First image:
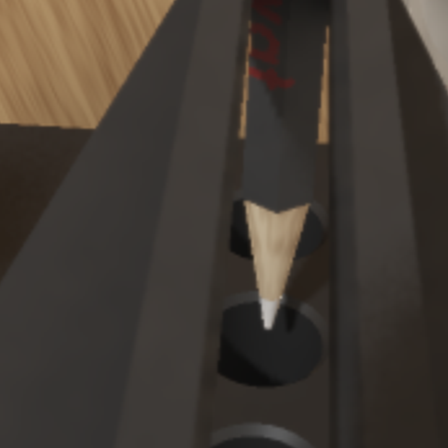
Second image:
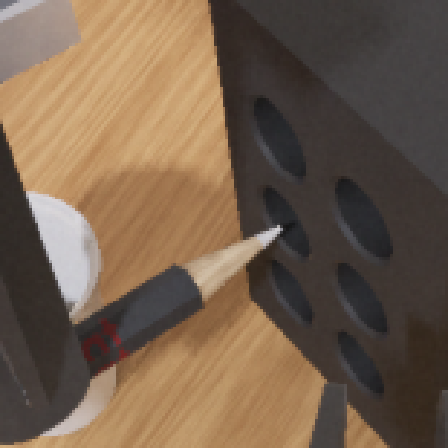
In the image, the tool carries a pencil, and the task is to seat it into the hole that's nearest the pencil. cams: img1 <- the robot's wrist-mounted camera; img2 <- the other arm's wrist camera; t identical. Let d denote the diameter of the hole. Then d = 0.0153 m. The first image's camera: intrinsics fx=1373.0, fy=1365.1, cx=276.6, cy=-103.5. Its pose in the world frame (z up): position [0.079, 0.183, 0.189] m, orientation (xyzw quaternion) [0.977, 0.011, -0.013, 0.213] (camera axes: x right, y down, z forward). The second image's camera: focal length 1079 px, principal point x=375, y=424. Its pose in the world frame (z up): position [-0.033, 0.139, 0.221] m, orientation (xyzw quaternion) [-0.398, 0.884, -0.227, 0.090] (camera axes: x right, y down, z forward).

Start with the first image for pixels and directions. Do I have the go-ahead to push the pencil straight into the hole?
Yes. It's lined up and straight, so slide it straight in.
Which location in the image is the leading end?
x=268, y=326
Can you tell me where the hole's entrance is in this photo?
x=263, y=336
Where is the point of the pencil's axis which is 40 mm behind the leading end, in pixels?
x=286, y=57
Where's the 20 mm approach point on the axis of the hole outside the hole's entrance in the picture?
x=271, y=208
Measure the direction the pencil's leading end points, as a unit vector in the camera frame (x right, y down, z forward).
[-0.05, 0.91, 0.42]
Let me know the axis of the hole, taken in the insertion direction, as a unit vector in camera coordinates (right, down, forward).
[-0.05, 0.91, 0.42]
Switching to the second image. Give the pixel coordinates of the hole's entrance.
x=283, y=224
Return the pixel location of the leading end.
x=280, y=228
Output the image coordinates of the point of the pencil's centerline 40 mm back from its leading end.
x=106, y=337
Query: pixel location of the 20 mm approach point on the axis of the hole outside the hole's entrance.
x=198, y=277
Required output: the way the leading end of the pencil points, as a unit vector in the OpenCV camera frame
[0.77, -0.56, 0.32]
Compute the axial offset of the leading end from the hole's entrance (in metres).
0.0003 m
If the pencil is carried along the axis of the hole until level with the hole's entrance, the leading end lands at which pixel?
x=282, y=227
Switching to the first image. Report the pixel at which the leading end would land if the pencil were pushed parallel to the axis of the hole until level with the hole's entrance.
x=268, y=328
